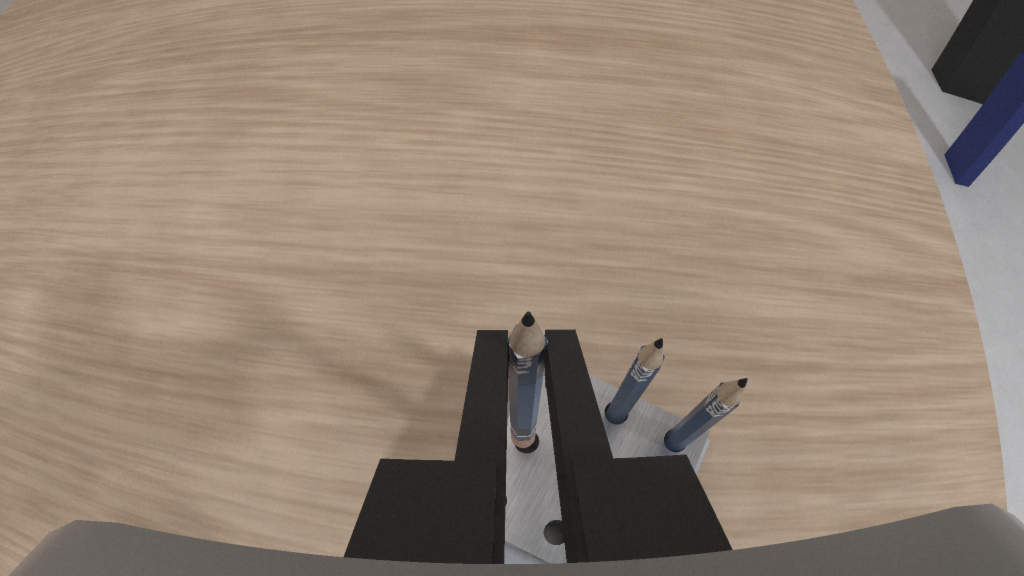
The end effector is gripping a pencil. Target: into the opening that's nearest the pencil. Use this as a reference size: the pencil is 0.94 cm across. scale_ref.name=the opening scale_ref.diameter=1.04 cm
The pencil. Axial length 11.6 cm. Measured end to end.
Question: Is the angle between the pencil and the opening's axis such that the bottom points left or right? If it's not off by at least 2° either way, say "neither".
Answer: neither

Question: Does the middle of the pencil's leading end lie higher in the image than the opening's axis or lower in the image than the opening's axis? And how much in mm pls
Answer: 0.3 mm lower

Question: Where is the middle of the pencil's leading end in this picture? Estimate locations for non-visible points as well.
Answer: [522, 436]

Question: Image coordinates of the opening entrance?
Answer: [526, 441]

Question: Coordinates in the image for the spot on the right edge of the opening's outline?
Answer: [539, 441]

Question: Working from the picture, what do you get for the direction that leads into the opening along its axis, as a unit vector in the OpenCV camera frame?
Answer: [0.01, 0.46, 0.89]

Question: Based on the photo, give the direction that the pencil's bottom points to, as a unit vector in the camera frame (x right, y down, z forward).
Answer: [0.01, 0.46, 0.89]

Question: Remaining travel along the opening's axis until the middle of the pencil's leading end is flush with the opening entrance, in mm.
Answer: Hard to tell when looking along the axis: about 0 to 25 mm. A side view would help.

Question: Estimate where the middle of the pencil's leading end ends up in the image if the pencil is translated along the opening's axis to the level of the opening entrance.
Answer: [522, 441]

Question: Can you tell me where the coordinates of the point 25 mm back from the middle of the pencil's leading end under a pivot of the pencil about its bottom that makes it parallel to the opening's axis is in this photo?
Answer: [523, 421]
